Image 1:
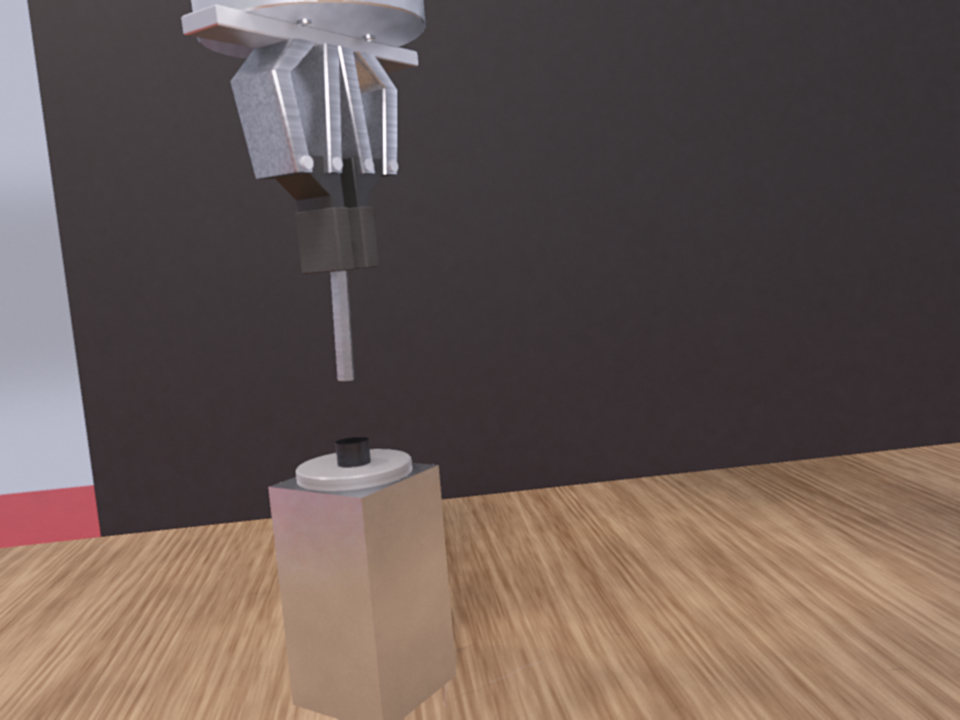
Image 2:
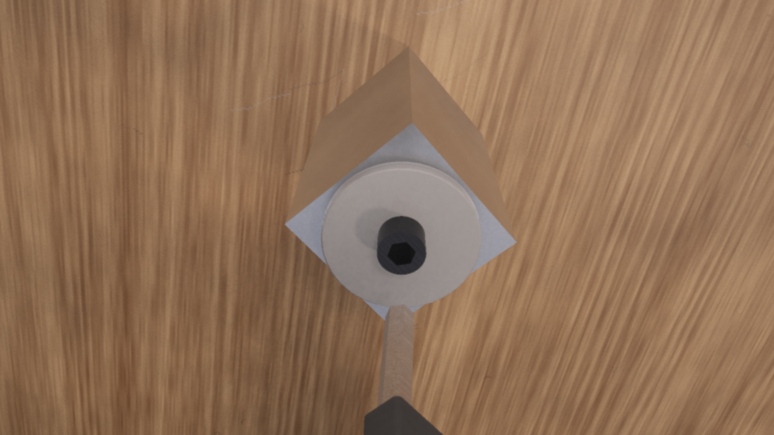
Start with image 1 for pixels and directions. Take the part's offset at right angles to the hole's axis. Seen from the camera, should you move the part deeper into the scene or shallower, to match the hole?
Shallower

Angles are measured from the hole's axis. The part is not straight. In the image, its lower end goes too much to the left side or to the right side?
left
